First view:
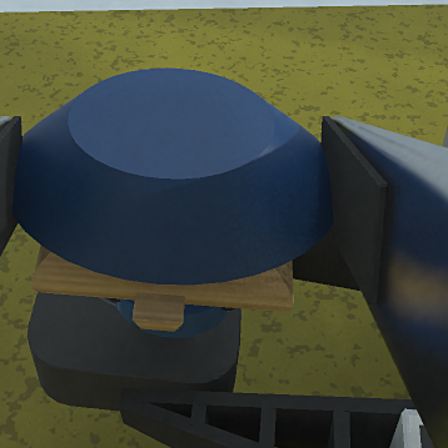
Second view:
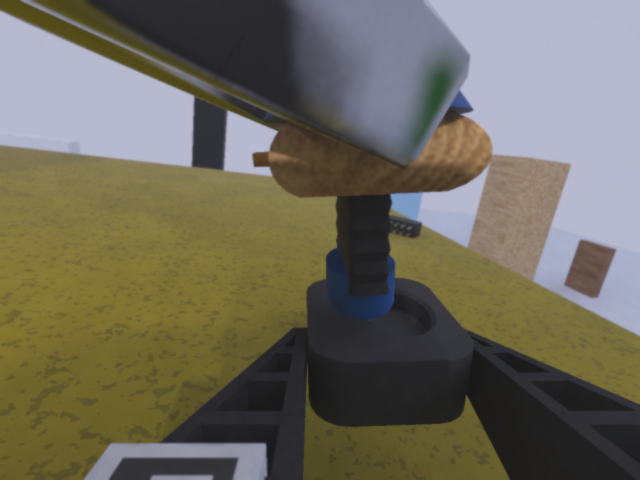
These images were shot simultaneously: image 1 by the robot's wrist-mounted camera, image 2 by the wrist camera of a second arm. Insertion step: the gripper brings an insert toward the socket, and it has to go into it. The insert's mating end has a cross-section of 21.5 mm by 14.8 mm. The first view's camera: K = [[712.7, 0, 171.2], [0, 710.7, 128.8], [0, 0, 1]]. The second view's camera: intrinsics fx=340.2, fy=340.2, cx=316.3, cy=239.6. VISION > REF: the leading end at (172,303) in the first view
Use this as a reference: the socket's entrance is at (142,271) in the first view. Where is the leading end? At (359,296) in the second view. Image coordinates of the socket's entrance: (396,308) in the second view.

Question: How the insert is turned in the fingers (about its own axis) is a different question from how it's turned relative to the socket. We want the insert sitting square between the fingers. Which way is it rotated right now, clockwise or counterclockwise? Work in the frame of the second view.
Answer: Right now it's rotated clockwise, by 5°.

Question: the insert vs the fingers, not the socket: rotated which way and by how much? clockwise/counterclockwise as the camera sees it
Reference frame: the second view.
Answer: clockwise, 5°

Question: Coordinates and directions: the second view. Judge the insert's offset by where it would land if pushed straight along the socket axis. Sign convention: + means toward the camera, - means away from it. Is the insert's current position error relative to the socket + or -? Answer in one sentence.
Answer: The error is +.

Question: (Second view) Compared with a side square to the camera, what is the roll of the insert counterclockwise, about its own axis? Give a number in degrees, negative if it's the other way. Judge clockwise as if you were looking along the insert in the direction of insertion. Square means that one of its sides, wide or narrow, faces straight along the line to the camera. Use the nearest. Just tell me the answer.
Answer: 10

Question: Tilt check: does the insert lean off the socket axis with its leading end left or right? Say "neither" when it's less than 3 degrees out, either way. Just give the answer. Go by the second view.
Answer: neither

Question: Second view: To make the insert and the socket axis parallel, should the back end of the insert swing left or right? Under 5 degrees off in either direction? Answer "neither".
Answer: neither
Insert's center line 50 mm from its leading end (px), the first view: (170,121)
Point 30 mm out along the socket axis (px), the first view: (136,176)
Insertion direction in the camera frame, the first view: [0.00, 0.71, 0.71]
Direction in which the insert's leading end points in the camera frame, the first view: [0.01, 0.68, 0.73]
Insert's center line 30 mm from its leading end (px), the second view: (359,161)
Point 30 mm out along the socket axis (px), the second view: (406,192)
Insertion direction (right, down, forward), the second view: [0.00, 0.96, 0.29]
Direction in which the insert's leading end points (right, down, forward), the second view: [0.03, 0.96, 0.29]
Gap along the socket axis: 7 mm
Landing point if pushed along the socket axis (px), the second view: (358,325)
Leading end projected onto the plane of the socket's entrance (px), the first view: (172,323)
